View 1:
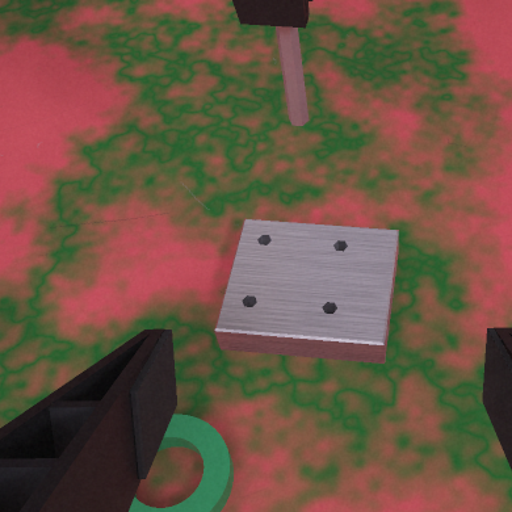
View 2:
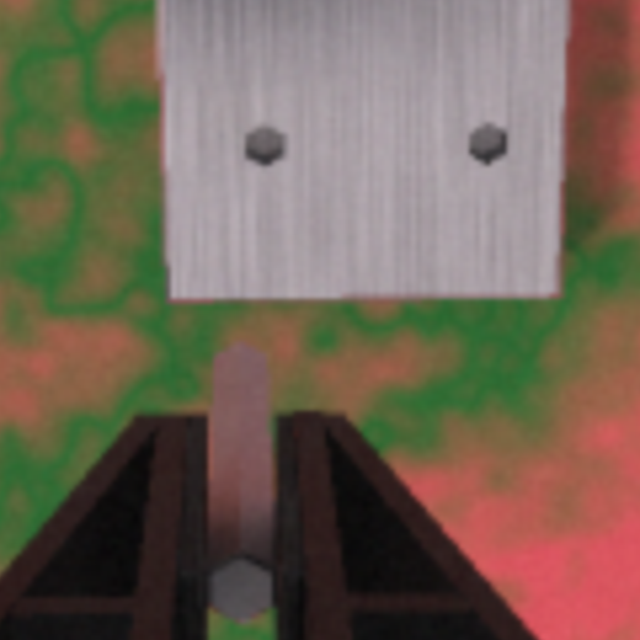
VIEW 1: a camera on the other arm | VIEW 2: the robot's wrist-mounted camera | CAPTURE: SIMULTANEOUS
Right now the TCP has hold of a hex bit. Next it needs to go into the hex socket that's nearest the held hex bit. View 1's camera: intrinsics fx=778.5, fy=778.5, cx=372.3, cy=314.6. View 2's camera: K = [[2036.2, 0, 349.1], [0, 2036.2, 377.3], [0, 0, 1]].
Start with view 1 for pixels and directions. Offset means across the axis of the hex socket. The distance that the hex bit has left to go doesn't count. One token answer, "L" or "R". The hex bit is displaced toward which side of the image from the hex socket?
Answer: L
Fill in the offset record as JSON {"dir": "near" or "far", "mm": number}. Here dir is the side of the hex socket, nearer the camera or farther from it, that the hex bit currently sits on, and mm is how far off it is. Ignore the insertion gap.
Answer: {"dir": "near", "mm": 2.2}
